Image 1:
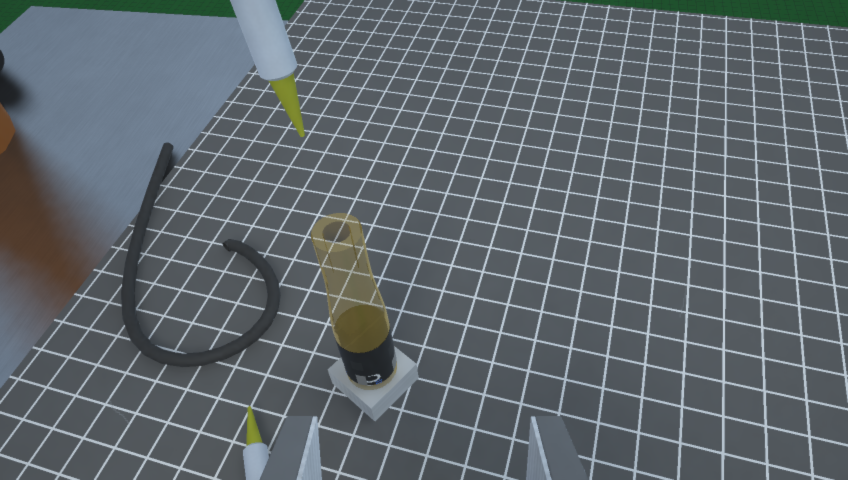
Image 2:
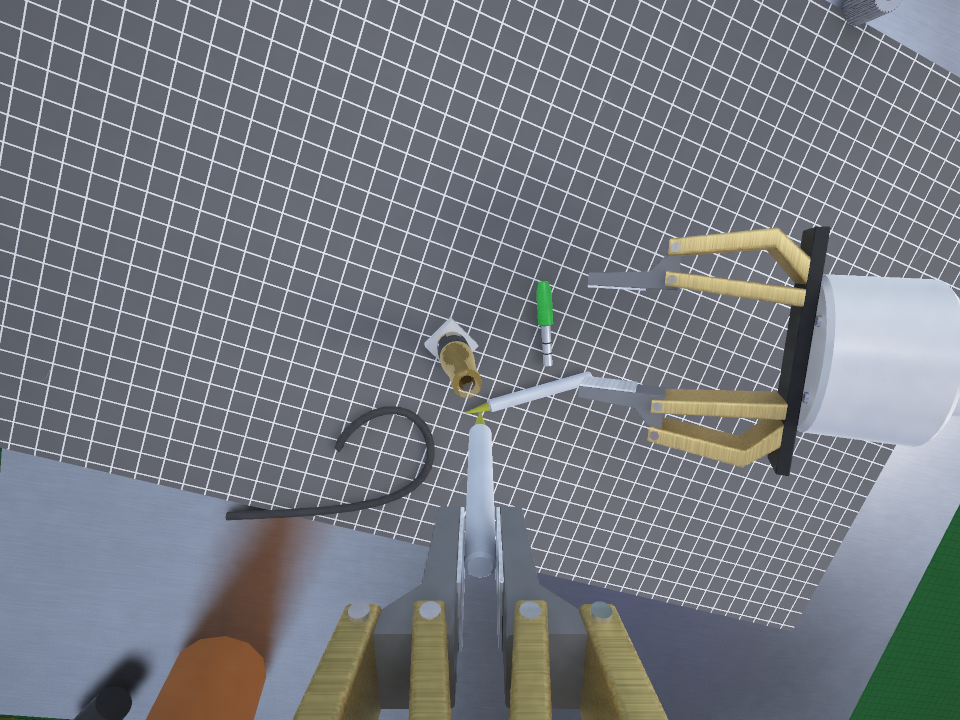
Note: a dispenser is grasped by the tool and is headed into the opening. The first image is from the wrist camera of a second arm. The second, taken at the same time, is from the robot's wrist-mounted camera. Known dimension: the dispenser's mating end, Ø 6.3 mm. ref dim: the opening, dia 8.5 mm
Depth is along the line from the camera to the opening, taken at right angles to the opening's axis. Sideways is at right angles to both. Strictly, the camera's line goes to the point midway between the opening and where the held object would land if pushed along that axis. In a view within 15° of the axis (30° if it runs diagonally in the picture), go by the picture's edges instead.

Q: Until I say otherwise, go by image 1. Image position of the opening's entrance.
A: [336, 231]

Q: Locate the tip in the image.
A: [302, 135]

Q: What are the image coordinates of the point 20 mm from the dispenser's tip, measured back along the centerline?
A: [275, 62]

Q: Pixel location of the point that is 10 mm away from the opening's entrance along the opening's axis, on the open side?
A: [330, 209]

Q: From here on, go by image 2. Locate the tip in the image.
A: [480, 413]

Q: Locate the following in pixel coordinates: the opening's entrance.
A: [467, 383]

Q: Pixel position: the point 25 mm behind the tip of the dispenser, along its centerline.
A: [480, 442]

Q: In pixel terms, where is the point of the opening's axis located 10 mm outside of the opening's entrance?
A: [469, 389]

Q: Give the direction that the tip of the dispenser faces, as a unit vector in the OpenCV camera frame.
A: [0.00, -0.36, 0.93]

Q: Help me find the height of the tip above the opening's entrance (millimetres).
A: 38.4

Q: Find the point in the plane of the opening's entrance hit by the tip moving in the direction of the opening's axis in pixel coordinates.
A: [469, 386]

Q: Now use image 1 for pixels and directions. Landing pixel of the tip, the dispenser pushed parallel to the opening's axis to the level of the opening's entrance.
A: [330, 235]

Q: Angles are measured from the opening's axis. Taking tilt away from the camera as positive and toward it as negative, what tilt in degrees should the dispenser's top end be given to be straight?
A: -10°

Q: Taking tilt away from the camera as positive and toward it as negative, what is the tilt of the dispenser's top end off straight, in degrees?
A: +10°

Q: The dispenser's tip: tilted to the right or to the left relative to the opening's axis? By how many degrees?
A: 4 deg right

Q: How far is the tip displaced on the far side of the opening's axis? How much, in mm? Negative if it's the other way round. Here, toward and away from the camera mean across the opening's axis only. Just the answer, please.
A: -0.6

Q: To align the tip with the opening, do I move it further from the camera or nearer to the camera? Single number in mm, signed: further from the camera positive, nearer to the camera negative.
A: +0.6

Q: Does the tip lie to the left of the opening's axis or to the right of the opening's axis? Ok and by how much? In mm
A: 2.1 mm left

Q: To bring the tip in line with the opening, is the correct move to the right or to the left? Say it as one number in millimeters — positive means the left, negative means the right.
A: -2.1

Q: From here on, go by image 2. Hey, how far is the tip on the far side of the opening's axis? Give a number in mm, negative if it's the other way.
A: +2.1

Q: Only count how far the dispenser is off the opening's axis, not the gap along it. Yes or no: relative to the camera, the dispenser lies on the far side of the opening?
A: Yes
